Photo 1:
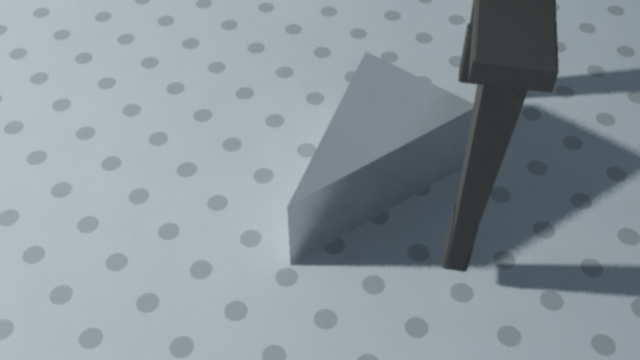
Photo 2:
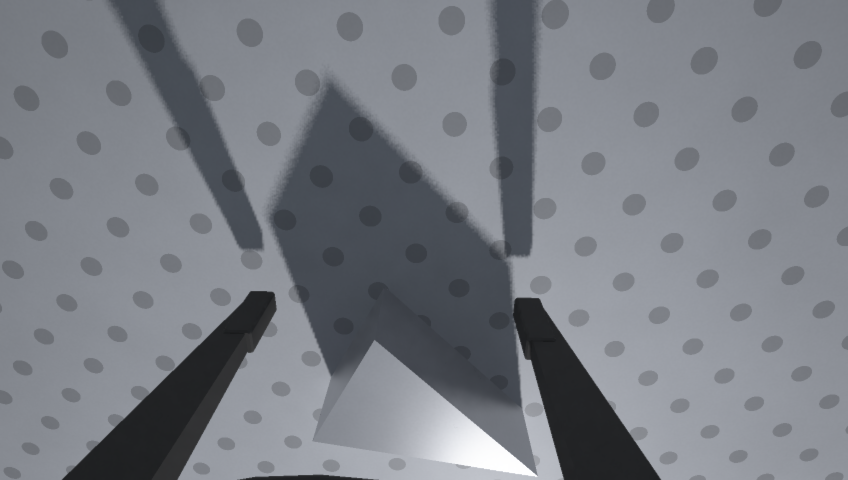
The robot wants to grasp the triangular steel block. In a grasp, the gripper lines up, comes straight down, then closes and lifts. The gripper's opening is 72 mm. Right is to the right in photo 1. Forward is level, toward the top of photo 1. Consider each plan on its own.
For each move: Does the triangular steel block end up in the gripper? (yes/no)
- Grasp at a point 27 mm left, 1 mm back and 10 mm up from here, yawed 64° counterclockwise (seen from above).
yes
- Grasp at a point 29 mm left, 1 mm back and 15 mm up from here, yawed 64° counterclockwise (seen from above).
yes
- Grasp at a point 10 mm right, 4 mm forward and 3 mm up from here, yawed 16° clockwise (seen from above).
no
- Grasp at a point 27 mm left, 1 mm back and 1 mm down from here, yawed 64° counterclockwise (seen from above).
yes
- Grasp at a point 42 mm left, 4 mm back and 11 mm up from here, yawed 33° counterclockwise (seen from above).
yes
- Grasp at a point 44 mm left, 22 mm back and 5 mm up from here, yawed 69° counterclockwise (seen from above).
yes
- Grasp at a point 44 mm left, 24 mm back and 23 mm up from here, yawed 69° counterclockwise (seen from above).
no
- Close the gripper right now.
no
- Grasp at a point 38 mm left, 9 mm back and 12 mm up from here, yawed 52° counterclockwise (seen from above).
yes
